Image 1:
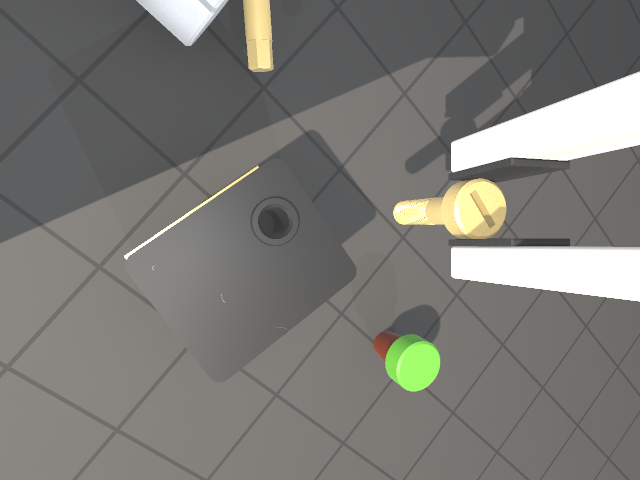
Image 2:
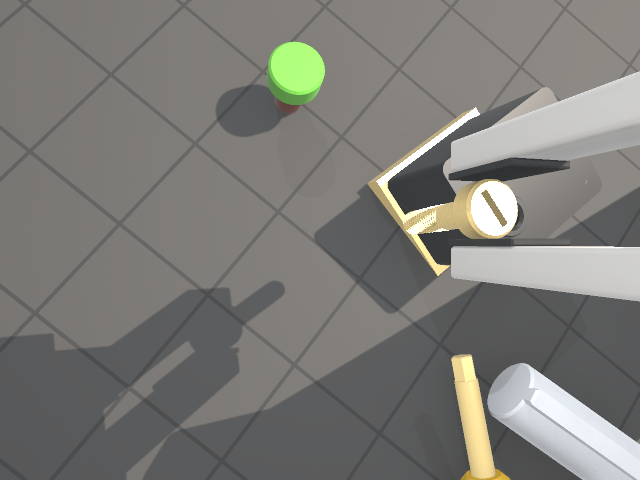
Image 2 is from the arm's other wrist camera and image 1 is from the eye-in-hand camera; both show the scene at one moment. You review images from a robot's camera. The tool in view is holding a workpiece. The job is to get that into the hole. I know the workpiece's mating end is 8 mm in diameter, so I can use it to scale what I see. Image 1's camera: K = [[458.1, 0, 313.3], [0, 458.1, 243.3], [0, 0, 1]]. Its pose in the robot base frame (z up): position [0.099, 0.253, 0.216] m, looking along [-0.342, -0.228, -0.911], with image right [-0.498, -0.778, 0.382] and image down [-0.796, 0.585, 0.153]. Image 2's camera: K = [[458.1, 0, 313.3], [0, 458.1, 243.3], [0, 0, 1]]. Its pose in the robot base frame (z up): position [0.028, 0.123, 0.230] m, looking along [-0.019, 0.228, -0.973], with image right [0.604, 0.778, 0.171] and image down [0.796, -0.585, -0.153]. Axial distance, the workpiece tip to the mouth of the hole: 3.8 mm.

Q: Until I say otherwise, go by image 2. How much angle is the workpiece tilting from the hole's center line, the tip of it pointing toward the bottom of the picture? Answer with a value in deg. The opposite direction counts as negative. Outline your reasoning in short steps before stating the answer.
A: Tip at (412, 223)
30 mm back along its center line: (466, 213)
If it were straight, that would be at (466, 218)
The difference has a component of 4.9 px toward the top of the picture
At about 3.66 px/mm, that's 4.9 / 3.66 = 1.3 mm
Its tail end leans asin(1.3 / 30) = 2° that way, so its tip points toward the bottom of the picture
So: +2

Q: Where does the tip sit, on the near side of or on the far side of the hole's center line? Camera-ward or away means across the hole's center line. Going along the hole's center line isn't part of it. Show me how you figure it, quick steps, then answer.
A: Tip at (412, 223), hole at (511, 215)
Gap along the axis ≈ 3.8 mm
Pushed straight in, it lands at (407, 223)
Its miss has a component of 104.1 px to the near side
Scale that way ≈ 2.43 px/mm
Offset = 104.1 / 2.43 = 42.8 mm
So: near side
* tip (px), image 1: (403, 212)
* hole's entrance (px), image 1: (275, 221)
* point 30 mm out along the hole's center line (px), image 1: (299, 215)
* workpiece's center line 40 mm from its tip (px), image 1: (478, 209)
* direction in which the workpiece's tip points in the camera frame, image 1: [-0.28, -0.05, 0.96]
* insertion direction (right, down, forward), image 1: [-0.28, 0.00, 0.96]
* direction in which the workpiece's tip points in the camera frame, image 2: [-0.28, 0.05, 0.96]
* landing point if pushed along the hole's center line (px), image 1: (398, 213)

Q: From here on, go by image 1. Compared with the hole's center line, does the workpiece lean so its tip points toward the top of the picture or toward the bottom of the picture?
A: up

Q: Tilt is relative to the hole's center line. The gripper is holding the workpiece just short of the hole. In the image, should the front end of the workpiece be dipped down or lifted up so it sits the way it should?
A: down
